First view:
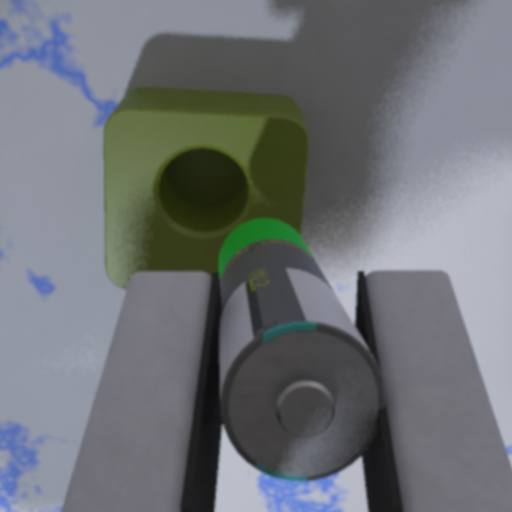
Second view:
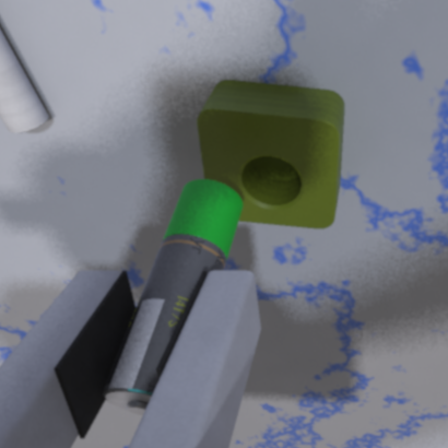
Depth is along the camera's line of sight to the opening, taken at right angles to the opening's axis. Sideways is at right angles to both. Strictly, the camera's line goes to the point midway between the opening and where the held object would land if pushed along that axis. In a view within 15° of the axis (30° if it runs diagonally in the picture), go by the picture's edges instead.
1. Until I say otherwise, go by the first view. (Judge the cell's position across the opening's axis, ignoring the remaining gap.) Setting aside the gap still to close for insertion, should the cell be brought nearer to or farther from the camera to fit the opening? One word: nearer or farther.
nearer
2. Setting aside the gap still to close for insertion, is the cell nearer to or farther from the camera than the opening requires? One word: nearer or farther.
farther
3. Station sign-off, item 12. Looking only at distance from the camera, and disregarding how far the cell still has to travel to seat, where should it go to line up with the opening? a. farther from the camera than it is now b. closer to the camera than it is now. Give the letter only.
b
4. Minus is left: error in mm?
10.7 mm
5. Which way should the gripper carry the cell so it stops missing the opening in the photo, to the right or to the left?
It should carry it to the left.
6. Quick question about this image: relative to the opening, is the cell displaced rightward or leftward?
It's displaced rightward.
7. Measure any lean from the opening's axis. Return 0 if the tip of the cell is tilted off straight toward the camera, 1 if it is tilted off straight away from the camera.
1
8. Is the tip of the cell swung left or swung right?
It's swung left.
